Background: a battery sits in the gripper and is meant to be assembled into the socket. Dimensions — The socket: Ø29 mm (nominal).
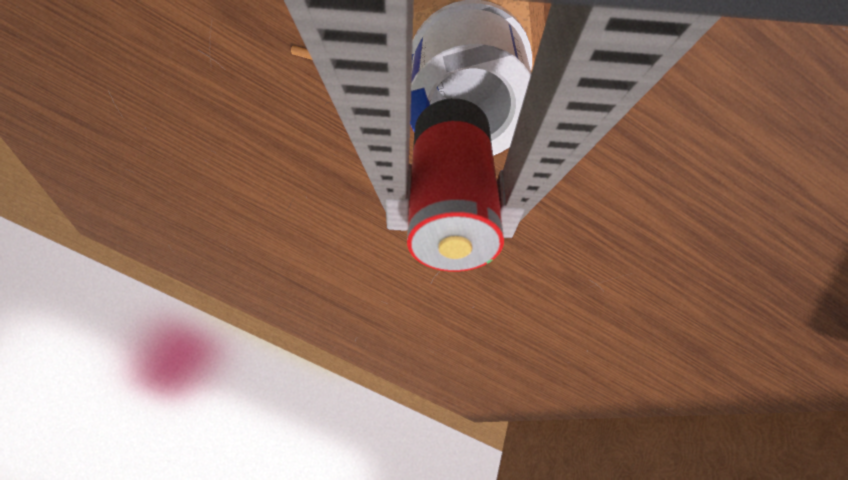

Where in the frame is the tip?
(451, 131)
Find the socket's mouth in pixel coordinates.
(470, 110)
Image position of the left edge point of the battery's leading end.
(414, 133)
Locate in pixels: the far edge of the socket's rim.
(470, 143)
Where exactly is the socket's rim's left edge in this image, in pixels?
(430, 112)
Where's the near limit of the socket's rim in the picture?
(470, 71)
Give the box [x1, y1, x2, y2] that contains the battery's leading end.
[414, 97, 489, 160]
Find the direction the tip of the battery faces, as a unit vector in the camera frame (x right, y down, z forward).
[0.03, -0.79, 0.62]
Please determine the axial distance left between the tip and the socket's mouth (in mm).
10
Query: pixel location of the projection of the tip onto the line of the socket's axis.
(471, 126)
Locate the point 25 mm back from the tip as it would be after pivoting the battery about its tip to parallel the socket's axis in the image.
(451, 179)
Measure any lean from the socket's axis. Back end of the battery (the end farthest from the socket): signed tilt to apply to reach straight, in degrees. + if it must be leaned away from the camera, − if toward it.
-2°
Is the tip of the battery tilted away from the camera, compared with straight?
No
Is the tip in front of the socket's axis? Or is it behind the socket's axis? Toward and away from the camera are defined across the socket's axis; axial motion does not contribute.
behind
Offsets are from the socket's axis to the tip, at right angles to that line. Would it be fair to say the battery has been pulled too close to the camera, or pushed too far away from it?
pushed
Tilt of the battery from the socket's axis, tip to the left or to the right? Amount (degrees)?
1° left
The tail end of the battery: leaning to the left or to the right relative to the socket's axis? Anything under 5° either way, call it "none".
none
